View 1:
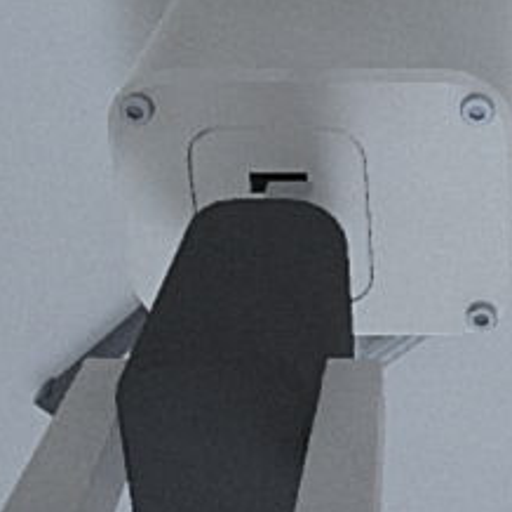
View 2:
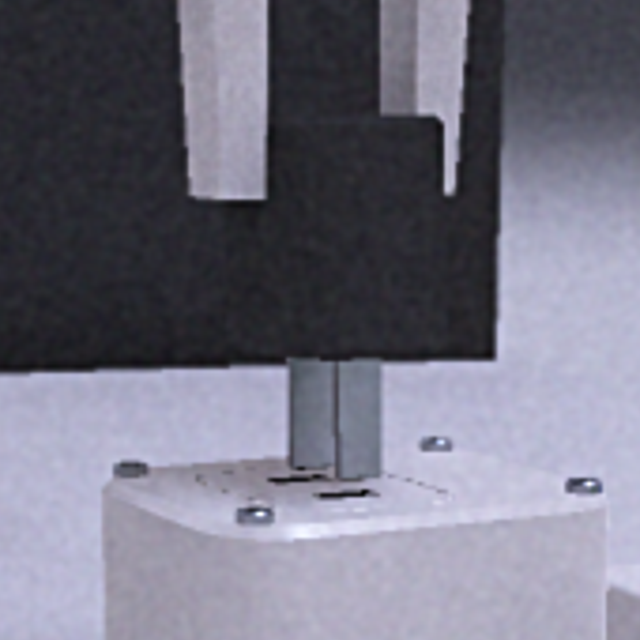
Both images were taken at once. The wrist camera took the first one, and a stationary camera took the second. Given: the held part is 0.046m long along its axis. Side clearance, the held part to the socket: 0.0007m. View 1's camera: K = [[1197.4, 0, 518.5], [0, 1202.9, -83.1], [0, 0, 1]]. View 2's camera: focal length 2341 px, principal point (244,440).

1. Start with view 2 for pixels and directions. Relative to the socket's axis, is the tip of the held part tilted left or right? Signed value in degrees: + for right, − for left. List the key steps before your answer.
Tip at (334,473)
30 mm back along its center line: (332,244)
If it were straight, that would be at (337,245)
The difference has a component of 4.9 px left
At about 7.72 px/mm, that's 4.9 / 7.72 = 0.6 mm
Its back end leans asin(0.6 / 30) = 1° that way, so its tip points right
Answer: 1

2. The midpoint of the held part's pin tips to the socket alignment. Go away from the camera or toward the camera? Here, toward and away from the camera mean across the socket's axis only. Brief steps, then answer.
View 2: tip at (334,473), socket at (322,486)
View 1: tip at (294,222), socket at (282,218)
Let g be the gap along the axis, d the offset away from view 2's camera, and s the offset to the right in view 2
s ≈ 1.7 mm
In view 2 it looks 1.7 mm out along the axis: 0.98 g + 0.18 d = 1.7
In view 1 it looks 0.1 mm out along the axis: 0.63 g - 0.77 d + 0.14 s = 0.1
Solving: g = 1.5 mm, d = 1.4 mm
Answer: Toward

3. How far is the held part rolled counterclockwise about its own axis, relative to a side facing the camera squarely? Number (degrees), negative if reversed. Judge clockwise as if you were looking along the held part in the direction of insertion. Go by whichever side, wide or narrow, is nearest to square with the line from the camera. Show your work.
Across its tip, its midline runs from (313,475) to (355,472)
Square to the camera, that would run from (310,474) to (358,473)
So it's rolled about 29° counterclockwise
Answer: 29

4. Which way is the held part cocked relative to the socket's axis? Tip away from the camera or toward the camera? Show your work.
If it were straight, the held part would be seen about 80° from end-on
It's seen about 83° from end-on
Its back end leans 83 - 80 = 3° away from the camera, so its tip points toward the camera
Answer: Toward
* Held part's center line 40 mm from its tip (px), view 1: (231,428)
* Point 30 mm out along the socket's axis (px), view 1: (236,370)
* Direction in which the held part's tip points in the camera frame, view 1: [0.01, -0.35, 0.94]
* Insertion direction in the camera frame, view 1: [0.01, -0.39, 0.92]
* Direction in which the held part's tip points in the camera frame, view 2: [0.01, 0.99, 0.11]
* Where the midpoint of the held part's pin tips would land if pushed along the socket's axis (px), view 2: (334,484)
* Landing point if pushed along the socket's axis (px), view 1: (296,216)

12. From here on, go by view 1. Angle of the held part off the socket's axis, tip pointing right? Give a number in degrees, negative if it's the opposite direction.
1
